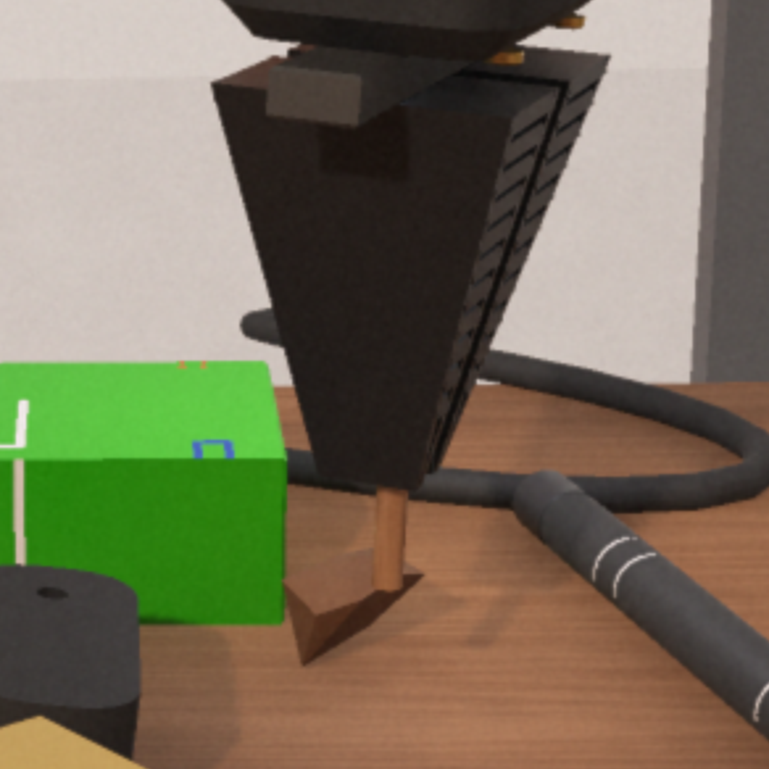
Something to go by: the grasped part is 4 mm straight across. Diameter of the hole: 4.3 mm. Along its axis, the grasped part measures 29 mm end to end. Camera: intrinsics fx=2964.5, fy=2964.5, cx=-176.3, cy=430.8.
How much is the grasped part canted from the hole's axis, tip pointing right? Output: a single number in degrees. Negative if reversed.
5
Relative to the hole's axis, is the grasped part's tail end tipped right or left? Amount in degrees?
left, 5 deg
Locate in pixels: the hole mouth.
[52, 593]
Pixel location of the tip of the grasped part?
[386, 585]
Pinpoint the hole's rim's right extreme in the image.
[68, 595]
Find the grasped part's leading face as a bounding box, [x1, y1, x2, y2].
[371, 580, 402, 590]
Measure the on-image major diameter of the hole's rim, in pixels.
32 px
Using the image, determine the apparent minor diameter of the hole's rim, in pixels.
11 px
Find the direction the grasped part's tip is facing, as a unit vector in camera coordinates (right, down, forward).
[0.00, 0.96, 0.29]
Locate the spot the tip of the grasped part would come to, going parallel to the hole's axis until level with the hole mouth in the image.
[378, 641]
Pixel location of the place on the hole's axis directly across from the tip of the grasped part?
[58, 538]
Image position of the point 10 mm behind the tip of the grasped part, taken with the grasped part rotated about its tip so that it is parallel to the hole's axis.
[397, 513]
